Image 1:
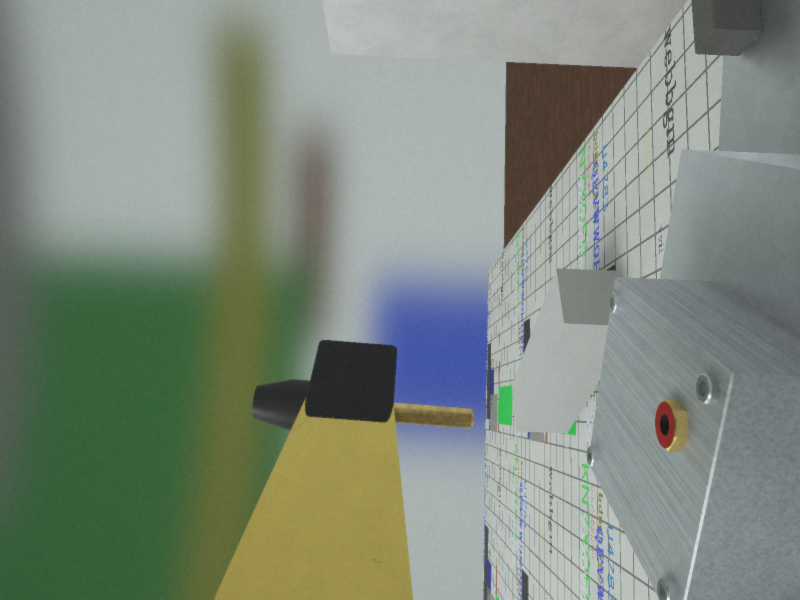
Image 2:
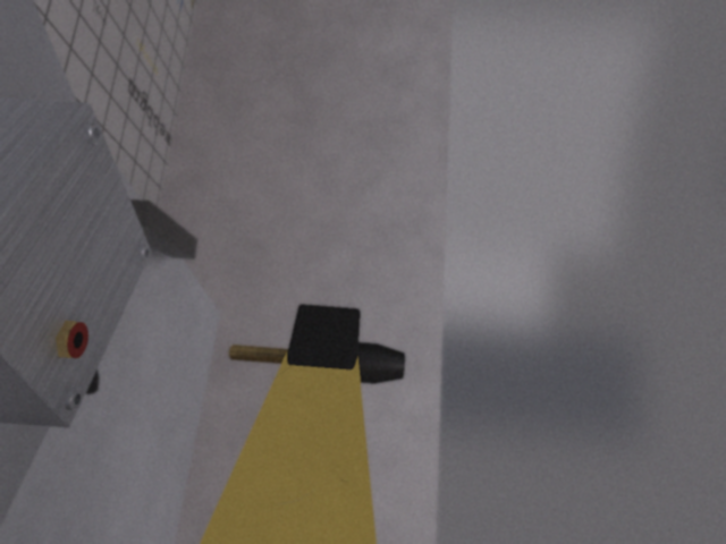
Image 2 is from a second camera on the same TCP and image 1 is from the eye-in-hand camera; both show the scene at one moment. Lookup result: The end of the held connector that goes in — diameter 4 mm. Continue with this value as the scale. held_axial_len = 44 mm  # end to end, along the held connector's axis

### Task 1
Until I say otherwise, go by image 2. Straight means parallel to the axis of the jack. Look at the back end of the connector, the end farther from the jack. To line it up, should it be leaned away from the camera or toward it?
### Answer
Toward it

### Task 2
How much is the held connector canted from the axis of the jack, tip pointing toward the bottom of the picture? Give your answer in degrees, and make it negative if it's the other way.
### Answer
0
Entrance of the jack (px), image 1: (664, 424)
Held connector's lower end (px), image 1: (473, 419)
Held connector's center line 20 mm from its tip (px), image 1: (374, 411)
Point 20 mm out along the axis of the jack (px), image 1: (566, 420)
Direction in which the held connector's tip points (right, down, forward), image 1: [1.00, 0.08, 0.01]
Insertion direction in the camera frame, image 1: [1.00, 0.04, 0.01]
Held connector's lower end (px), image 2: (229, 351)
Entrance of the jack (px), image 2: (78, 340)
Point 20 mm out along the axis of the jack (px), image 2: (156, 345)
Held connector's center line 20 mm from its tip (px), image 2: (309, 358)
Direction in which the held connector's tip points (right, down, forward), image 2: [-1.00, -0.08, -0.01]
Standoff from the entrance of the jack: 39 mm
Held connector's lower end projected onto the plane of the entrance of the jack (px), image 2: (77, 341)
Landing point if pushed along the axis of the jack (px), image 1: (665, 426)

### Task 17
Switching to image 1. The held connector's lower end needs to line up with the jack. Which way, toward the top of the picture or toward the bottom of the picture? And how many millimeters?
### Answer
0 mm
